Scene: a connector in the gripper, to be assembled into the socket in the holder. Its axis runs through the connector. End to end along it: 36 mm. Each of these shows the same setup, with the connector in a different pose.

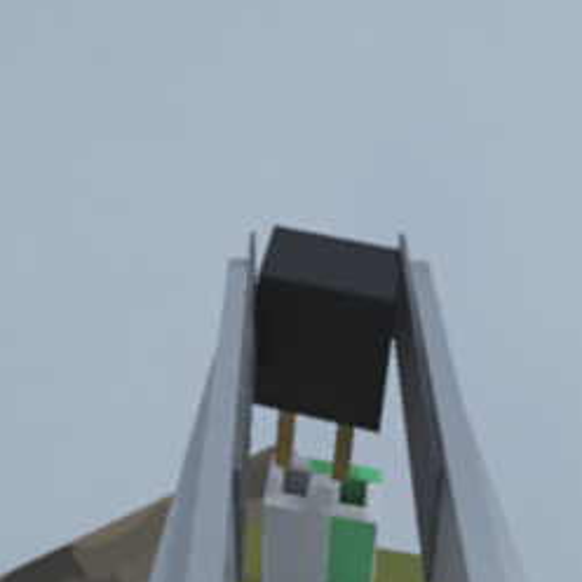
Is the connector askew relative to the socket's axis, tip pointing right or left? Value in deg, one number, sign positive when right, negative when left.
-2

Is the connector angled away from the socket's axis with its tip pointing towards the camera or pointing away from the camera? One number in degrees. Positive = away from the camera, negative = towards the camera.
-1

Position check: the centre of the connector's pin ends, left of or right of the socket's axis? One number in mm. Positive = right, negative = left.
-1.7

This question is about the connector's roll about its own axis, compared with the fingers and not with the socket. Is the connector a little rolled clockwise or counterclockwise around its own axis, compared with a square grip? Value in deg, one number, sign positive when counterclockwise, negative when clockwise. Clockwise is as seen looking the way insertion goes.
-12

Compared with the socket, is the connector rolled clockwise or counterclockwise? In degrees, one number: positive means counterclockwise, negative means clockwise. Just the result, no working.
-3

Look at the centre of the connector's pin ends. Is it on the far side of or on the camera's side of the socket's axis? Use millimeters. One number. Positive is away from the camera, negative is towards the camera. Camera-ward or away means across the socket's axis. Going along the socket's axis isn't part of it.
0.2

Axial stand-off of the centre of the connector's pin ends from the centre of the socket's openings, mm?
3.1 mm

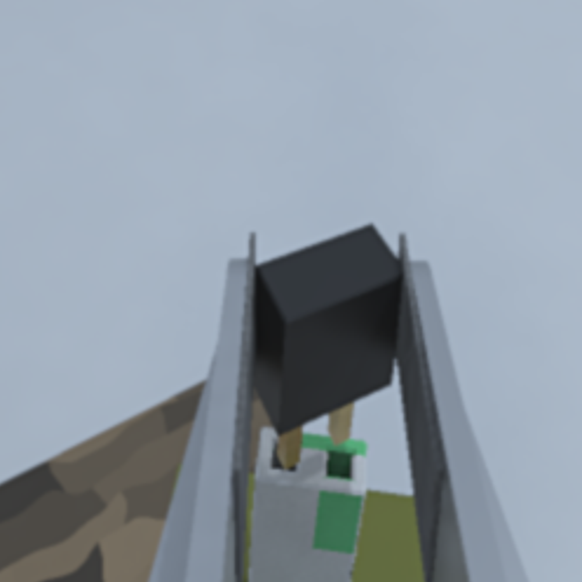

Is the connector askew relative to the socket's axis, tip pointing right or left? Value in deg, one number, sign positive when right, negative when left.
0

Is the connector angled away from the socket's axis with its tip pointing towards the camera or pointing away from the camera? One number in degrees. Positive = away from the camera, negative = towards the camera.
-1

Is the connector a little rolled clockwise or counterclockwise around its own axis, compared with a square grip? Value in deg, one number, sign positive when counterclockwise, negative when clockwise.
26

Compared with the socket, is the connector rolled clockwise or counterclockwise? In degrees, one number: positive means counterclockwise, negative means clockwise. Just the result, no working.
32

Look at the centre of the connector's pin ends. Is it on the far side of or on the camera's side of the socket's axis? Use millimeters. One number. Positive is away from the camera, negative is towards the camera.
-0.6

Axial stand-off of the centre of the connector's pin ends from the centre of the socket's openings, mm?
4.0 mm

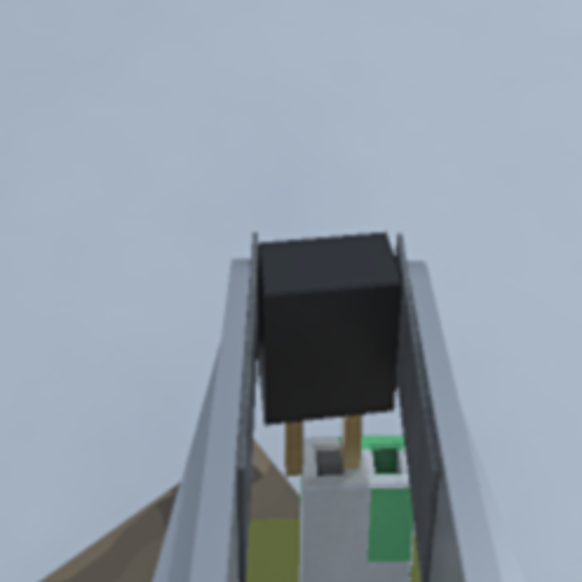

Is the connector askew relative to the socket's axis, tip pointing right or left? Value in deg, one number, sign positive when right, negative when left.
0

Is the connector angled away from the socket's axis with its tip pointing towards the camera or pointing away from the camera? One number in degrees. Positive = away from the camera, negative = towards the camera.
0

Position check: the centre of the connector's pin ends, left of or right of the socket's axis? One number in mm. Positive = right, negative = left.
-5.0

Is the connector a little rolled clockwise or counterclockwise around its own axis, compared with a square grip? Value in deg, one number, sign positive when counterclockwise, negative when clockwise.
7

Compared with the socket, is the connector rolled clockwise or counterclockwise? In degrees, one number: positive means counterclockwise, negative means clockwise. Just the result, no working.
6

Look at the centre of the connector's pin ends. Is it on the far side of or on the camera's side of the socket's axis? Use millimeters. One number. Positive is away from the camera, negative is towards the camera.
-1.3

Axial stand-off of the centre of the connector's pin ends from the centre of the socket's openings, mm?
0.2 mm
